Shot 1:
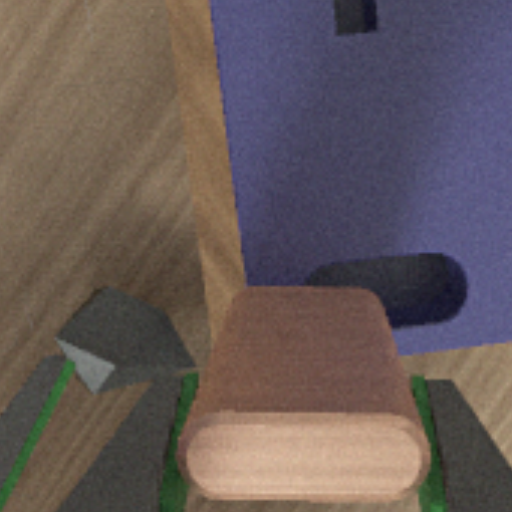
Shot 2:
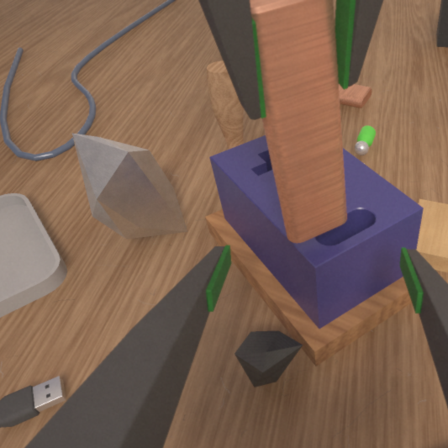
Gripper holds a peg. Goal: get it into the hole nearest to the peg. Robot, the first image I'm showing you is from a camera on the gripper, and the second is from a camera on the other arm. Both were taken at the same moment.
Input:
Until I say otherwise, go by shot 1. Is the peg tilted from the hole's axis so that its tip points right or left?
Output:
Right
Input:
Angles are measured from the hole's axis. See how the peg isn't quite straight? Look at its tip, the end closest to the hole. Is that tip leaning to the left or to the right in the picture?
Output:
Right
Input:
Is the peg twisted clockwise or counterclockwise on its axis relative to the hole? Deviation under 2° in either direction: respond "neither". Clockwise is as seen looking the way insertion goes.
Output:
Clockwise
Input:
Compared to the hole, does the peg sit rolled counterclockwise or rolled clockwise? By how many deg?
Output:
8° clockwise
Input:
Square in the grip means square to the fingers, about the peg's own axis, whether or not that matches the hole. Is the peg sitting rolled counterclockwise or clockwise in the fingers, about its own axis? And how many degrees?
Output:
0°
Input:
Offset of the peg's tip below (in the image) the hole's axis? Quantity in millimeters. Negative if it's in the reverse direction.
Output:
2
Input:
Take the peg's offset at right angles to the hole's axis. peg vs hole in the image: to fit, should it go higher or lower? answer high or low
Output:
high
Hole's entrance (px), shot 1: (385, 294)
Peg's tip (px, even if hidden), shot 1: (306, 313)
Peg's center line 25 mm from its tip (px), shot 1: (305, 339)
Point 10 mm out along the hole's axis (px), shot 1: (392, 302)
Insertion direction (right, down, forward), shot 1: [-0.11, -0.20, 0.97]
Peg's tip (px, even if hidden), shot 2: (317, 227)
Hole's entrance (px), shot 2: (345, 225)
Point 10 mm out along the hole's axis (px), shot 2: (345, 209)
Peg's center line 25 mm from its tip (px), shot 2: (311, 184)
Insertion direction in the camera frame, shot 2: [0.01, 0.70, 0.72]
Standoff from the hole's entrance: 8 mm
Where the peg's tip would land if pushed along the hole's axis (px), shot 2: (318, 241)
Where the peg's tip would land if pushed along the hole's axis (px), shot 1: (303, 306)
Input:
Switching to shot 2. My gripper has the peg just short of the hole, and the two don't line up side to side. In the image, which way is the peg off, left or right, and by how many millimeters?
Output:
Left, 13 mm
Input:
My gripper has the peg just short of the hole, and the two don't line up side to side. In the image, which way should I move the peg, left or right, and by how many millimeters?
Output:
Right, 13 mm
